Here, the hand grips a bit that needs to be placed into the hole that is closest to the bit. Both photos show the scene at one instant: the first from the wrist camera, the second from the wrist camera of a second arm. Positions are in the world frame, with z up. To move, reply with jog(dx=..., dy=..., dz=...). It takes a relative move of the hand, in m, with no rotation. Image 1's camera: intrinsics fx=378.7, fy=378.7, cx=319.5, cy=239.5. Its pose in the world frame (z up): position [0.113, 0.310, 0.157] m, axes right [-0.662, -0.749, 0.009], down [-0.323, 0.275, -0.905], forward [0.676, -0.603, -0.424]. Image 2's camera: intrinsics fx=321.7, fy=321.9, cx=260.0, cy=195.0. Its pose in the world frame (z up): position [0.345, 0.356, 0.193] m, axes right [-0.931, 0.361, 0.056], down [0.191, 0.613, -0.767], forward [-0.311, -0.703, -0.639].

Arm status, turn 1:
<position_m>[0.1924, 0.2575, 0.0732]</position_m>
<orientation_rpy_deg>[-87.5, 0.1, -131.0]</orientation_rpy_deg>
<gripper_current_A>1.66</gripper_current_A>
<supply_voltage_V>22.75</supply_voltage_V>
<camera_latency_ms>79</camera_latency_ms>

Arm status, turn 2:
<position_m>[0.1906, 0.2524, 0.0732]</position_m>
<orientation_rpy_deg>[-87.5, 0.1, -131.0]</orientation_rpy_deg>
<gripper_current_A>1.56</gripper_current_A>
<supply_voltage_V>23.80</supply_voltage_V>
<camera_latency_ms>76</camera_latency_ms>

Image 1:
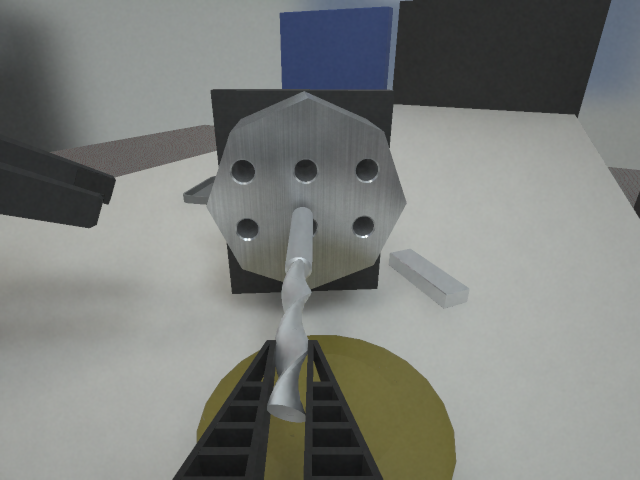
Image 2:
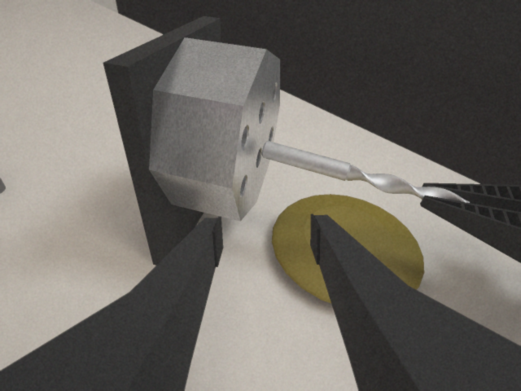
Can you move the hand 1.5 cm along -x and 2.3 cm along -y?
jog(dx=-0.0150, dy=-0.0230, dz=0.0000)

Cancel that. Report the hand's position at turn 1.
[0.1924, 0.2575, 0.0732]

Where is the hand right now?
[0.1906, 0.2524, 0.0732]

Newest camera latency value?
76 ms
